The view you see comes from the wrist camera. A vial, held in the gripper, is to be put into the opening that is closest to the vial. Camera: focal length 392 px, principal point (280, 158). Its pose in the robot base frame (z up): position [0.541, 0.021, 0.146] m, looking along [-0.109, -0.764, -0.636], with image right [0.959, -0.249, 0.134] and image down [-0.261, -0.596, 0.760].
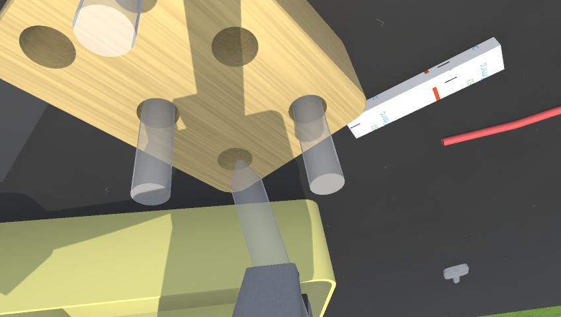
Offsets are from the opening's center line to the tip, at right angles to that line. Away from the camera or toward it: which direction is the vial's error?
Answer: Toward the camera.
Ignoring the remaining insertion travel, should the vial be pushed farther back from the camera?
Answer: Yes.
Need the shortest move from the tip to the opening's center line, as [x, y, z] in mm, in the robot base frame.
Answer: [-6.0, -14.9, 0.0]
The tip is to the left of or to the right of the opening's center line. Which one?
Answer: right
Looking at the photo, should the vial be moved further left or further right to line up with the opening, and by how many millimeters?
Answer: Further left, 1.6 mm
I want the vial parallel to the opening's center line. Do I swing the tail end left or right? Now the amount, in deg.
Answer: 10.2 degrees left
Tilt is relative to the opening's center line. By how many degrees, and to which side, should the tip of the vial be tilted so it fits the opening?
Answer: 10.2° to the right
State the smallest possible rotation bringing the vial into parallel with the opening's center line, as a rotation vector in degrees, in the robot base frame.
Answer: [-7, -8, 0]
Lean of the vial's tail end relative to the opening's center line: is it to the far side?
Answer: yes
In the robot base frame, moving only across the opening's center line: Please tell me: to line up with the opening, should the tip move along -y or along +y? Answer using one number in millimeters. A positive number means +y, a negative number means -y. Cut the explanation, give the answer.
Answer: -14.9
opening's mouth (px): (235, 159)
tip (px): (239, 162)
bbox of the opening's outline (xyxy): [217, 147, 252, 170]
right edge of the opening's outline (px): (252, 158)
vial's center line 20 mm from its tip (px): (253, 207)
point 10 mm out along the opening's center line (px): (236, 178)
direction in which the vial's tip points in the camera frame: [-0.30, -0.78, 0.54]
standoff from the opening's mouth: 14.8 mm
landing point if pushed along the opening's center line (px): (236, 133)
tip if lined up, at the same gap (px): (237, 187)
